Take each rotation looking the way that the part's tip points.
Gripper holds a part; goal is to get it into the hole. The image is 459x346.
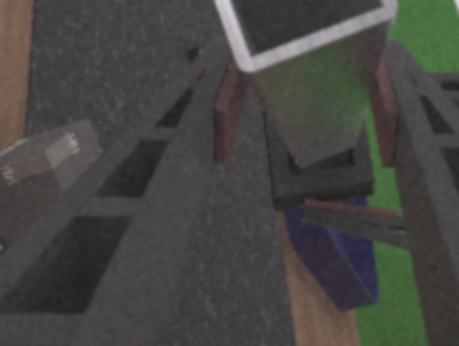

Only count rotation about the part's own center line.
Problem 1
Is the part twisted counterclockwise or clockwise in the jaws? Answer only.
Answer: Counterclockwise
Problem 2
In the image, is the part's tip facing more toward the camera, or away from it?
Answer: Away
